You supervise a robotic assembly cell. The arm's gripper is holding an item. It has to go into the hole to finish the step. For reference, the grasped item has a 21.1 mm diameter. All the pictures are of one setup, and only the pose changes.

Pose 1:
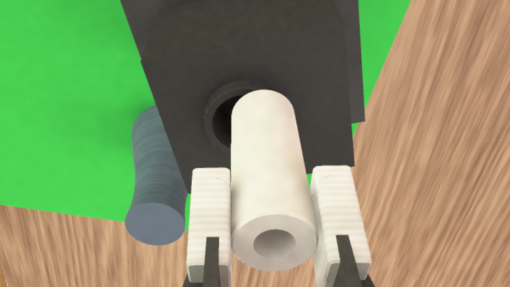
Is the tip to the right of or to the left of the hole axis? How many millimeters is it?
right, 6 mm
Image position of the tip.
[262, 117]
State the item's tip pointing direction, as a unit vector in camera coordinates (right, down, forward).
[0.00, -0.59, 0.81]
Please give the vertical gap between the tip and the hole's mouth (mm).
3 mm

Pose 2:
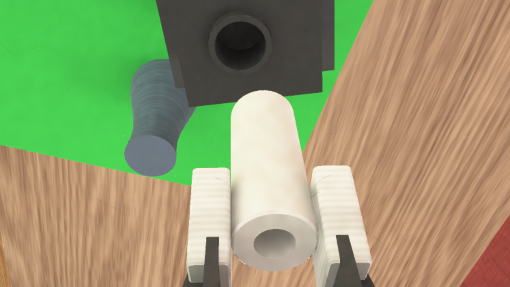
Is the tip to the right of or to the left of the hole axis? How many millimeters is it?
right, 7 mm
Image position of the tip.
[262, 118]
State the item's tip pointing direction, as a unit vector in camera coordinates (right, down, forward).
[0.00, -0.59, 0.81]
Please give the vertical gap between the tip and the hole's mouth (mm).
62 mm

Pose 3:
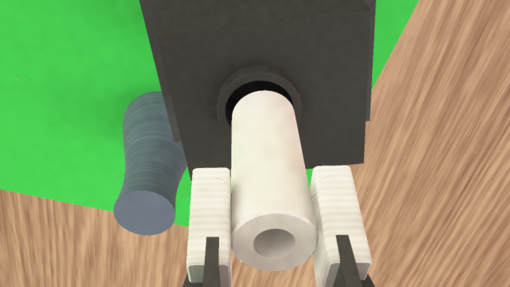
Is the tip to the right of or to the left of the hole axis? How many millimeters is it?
right, 1 mm
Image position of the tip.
[263, 118]
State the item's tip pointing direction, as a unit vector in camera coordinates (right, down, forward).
[0.01, -0.58, 0.81]
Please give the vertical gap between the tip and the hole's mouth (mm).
1 mm

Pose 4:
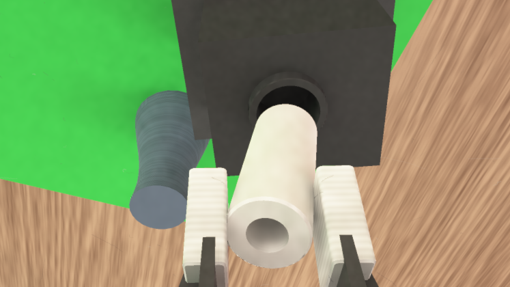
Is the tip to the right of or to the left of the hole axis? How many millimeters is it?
left, 2 mm
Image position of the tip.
[285, 133]
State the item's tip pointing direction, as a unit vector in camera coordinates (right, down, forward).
[0.18, -0.46, 0.87]
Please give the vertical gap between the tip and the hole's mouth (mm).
12 mm
